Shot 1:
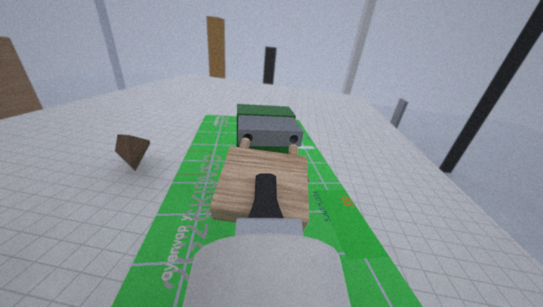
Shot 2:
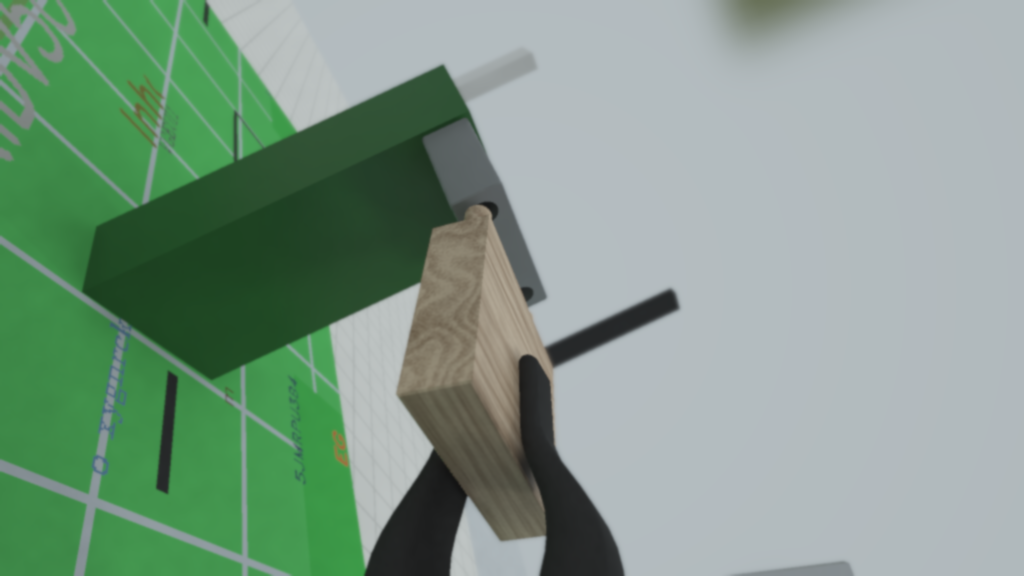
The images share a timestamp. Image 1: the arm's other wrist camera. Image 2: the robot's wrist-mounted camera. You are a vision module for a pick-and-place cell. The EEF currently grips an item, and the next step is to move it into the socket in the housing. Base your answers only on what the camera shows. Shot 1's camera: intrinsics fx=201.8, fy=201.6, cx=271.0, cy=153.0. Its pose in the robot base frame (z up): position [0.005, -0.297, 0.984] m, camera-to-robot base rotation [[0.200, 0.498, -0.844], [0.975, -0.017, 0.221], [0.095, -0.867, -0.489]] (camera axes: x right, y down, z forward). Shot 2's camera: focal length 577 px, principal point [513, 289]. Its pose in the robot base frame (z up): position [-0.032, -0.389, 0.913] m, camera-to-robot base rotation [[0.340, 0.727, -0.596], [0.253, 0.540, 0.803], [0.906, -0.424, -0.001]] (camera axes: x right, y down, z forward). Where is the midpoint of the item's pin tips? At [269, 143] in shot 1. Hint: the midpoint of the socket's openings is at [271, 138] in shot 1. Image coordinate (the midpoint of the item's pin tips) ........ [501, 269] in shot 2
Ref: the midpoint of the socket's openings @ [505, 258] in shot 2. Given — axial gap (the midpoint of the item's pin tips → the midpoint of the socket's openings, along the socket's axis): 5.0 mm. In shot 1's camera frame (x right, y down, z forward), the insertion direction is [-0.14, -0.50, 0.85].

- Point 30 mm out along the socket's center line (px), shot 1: [277, 157]
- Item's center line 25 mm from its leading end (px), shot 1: [266, 168]
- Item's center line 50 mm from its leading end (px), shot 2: [492, 416]
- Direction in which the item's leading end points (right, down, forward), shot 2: [0.03, -0.66, 0.75]
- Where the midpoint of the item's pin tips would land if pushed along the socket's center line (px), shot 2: [496, 257]
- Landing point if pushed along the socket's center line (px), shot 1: [268, 140]
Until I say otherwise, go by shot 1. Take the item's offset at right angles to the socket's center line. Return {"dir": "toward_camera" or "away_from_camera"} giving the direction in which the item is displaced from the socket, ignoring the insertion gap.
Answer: {"dir": "away_from_camera"}
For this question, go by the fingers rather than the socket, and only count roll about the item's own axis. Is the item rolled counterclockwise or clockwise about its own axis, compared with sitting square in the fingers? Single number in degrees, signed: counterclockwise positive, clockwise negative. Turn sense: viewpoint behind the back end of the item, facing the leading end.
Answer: -3
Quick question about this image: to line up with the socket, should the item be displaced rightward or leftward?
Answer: It should be displaced rightward.
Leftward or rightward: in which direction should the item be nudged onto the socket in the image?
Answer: Rightward
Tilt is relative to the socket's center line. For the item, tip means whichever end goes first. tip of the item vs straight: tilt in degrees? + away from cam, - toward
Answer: -13°
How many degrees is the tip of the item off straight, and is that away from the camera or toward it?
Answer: 13°, toward the camera
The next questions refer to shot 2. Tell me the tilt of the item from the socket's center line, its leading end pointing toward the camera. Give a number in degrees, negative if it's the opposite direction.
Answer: -12
